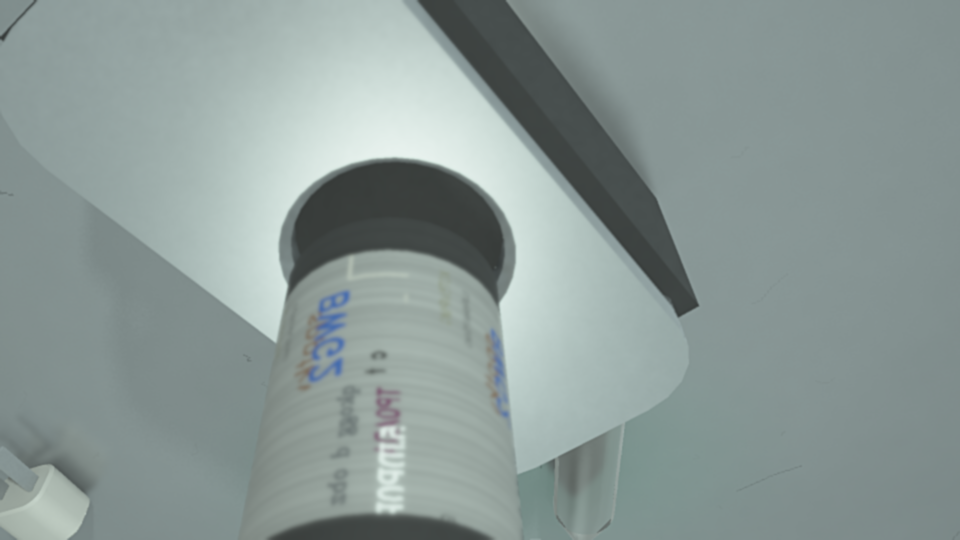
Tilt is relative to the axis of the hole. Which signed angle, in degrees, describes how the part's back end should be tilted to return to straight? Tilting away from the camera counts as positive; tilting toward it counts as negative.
-3°

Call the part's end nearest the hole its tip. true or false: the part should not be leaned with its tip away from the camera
false

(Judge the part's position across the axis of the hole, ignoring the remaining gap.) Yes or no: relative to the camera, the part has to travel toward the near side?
Yes

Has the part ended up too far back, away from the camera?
Yes
